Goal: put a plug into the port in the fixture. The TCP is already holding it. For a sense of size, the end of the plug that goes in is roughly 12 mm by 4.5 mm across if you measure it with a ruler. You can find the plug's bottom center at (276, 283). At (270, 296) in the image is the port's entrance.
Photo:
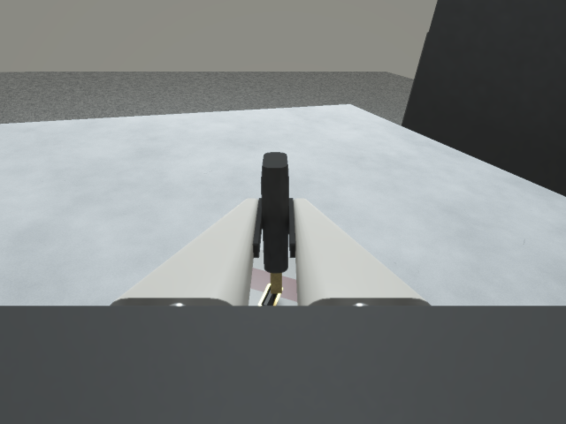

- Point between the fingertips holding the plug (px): (276, 203)
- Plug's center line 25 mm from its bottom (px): (275, 232)
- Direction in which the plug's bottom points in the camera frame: [0.00, 0.86, 0.51]
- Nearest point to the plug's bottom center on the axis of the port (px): (272, 280)

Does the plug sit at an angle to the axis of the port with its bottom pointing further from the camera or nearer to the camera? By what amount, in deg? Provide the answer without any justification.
1 degree nearer

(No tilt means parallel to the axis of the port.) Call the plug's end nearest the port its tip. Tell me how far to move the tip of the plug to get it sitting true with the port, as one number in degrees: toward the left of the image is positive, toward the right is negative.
5°

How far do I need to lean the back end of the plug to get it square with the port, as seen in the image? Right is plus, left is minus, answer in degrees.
5°

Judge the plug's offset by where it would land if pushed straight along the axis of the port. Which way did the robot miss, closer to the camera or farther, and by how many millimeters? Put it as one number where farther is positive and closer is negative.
-1.7 mm

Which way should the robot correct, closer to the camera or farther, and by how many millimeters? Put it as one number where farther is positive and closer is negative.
+1.7 mm

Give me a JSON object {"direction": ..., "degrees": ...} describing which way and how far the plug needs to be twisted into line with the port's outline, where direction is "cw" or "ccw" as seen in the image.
{"direction": "cw", "degrees": 17}

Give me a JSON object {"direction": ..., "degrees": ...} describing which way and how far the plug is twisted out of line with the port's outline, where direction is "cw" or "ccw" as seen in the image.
{"direction": "ccw", "degrees": 17}
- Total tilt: 5 degrees
